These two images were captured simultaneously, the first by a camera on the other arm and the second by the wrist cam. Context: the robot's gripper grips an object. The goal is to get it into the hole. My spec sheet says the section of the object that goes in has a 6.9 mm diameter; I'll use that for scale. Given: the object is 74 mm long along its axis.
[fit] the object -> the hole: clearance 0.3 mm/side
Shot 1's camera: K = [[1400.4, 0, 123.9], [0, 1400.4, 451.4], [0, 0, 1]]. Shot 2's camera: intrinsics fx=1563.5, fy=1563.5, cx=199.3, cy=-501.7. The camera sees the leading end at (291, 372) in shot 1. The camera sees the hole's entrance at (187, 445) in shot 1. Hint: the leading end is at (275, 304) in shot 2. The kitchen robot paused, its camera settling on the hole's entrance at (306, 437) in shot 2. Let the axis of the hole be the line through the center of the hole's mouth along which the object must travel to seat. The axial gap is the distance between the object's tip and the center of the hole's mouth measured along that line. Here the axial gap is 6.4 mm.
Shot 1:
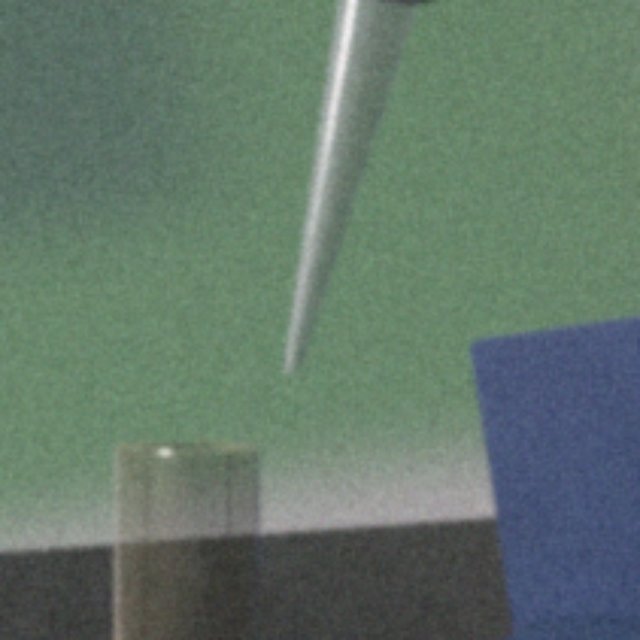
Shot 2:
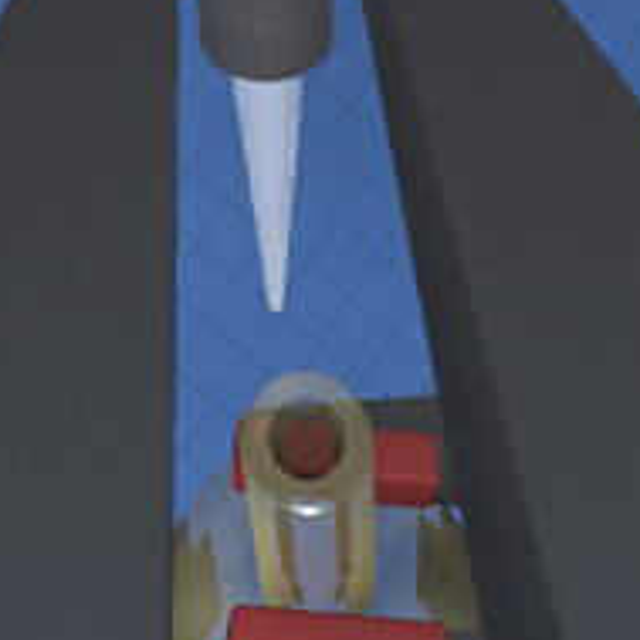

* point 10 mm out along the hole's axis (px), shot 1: (187, 332)
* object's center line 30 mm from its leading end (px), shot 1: (368, 41)
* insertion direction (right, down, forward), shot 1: [0.00, 1.00, 0.08]
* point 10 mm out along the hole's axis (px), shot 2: (303, 392)
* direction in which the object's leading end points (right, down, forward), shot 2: [0.04, 0.90, 0.43]
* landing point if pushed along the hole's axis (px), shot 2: (278, 334)
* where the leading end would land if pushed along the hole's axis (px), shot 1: (290, 443)
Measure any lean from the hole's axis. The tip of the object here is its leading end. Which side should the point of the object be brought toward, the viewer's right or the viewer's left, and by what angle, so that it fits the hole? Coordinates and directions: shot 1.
The viewer's right, 12.5°
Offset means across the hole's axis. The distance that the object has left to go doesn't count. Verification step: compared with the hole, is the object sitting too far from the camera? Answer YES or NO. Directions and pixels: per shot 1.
YES
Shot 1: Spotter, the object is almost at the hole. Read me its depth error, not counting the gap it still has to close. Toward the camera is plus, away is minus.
-3.7 mm
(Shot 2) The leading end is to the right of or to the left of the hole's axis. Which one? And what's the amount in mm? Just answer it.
left, 1.9 mm
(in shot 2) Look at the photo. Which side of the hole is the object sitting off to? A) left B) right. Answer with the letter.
A
